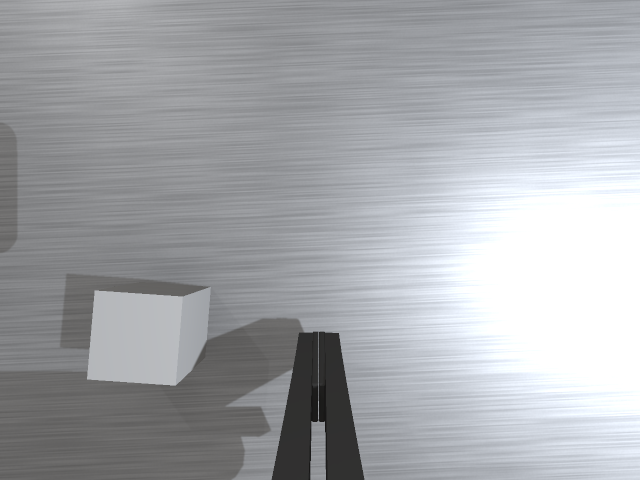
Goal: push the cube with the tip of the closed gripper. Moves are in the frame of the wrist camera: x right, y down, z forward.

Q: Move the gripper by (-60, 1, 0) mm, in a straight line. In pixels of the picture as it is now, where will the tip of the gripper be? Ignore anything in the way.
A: (157, 352)

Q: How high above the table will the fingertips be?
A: 13 mm

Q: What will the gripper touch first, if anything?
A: The cube
